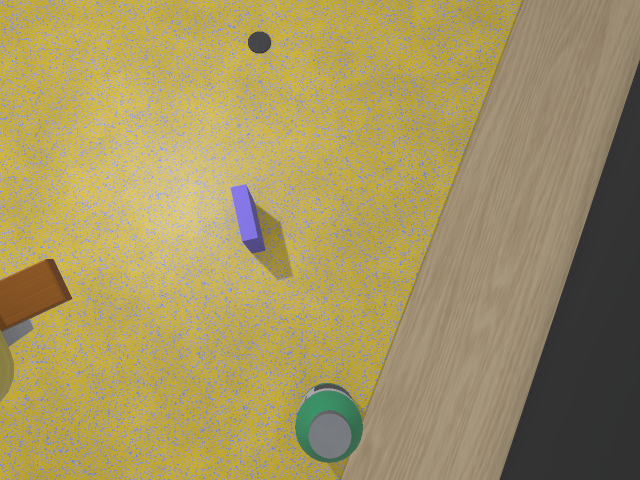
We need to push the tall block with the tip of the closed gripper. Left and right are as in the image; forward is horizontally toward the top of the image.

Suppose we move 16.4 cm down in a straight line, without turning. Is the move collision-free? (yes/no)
yes
